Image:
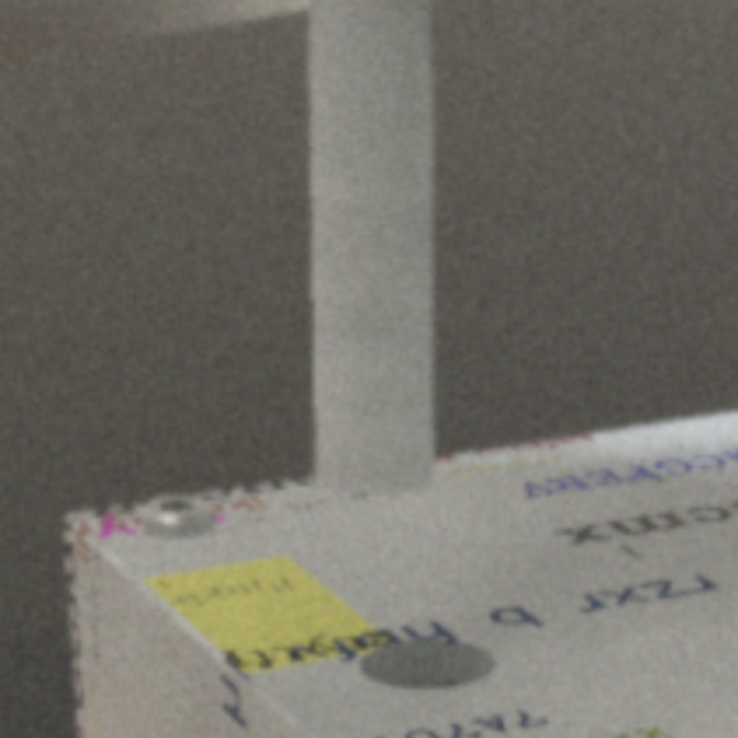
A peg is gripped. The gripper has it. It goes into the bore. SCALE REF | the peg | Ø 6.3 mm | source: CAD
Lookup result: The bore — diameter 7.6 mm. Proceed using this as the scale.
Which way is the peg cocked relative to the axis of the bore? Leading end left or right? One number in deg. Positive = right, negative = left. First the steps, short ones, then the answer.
Leading end at [375, 479]
20 mm back along its center line: [371, 110]
If it were straight, that would be at [364, 115]
The difference has a component of 7.1 px right
At about 19.09 px/mm, that's 7.1 / 19.09 = 0.4 mm
Its rear end leans asin(0.4 / 20) = 1° that way, so its leading end points left
Answer: -1
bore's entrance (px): [427, 664]
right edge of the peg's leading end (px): [433, 479]
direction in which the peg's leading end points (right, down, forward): [-0.01, 0.93, 0.36]
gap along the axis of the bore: 10.3 mm
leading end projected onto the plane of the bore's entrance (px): [380, 655]
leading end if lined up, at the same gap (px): [423, 487]
